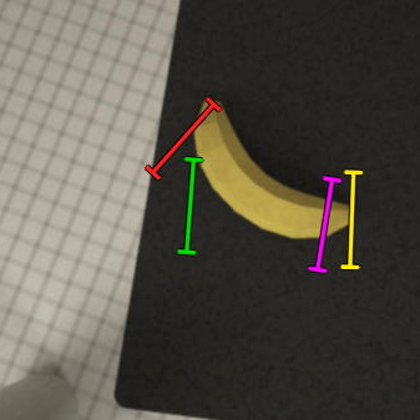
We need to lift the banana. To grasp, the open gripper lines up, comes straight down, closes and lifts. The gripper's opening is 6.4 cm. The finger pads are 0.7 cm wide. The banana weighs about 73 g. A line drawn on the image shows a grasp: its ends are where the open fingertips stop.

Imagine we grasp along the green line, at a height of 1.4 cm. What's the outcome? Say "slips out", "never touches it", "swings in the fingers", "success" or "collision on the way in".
collision on the way in
